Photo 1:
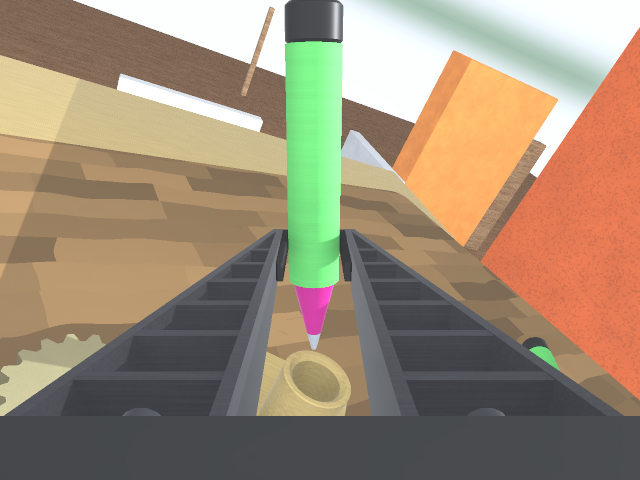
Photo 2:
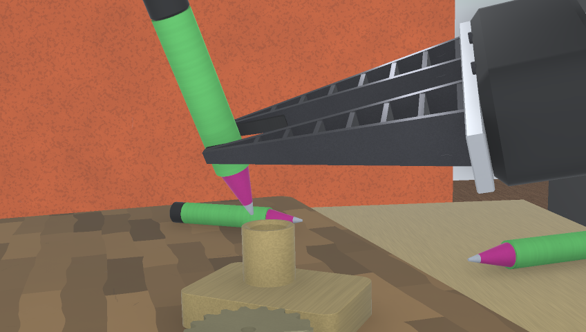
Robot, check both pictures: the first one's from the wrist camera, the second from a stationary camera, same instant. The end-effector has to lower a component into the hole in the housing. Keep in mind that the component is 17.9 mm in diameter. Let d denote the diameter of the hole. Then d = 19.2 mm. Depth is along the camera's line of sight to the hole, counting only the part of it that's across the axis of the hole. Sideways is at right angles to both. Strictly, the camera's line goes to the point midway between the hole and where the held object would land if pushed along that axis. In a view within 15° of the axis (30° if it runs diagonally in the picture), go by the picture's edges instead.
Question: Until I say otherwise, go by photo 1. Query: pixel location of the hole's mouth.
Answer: [318, 377]

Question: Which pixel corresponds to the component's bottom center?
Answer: [313, 348]

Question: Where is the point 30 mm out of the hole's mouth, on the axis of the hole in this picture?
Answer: [352, 317]

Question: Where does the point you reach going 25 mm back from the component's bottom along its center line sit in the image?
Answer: [313, 286]

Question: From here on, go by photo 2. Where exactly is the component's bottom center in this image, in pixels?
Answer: [252, 214]

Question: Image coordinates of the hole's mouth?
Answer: [268, 224]

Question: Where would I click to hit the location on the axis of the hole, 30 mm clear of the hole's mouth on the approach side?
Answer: [266, 166]

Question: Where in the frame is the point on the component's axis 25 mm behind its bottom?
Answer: [235, 172]

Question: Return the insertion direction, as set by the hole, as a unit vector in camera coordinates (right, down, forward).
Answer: [0.02, 0.99, 0.14]

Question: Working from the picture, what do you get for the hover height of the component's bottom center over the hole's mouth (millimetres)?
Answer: 6.4

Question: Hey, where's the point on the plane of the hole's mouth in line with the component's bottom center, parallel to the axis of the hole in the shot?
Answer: [252, 226]

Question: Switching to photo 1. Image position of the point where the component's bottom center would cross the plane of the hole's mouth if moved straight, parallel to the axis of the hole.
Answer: [307, 360]

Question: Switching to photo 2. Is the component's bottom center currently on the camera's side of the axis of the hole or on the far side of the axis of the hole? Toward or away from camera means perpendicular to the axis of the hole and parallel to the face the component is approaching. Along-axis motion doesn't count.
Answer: camera's side

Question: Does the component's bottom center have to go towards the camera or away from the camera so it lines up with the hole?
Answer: away

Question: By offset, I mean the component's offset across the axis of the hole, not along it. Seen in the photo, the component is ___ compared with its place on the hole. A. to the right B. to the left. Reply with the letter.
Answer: B

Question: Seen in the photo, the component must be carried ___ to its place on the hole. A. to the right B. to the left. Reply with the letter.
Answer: A

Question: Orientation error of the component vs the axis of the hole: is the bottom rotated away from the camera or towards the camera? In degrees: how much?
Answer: 18 degrees away

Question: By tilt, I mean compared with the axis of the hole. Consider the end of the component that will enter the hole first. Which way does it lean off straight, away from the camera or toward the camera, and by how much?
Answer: Away from the camera, 18°

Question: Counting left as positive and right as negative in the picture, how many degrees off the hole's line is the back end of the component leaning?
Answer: 17°
